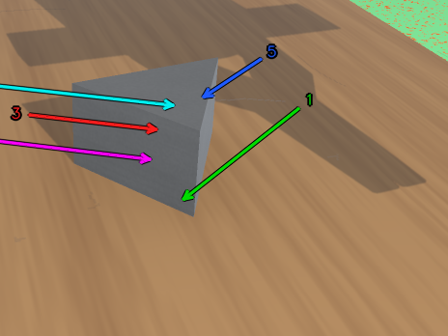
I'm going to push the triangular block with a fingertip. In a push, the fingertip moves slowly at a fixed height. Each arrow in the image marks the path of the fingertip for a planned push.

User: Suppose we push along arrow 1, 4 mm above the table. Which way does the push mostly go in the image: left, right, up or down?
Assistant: left

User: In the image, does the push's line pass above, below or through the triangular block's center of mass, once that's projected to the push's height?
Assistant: Below it

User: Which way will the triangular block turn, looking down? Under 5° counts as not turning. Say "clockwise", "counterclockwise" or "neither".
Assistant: clockwise
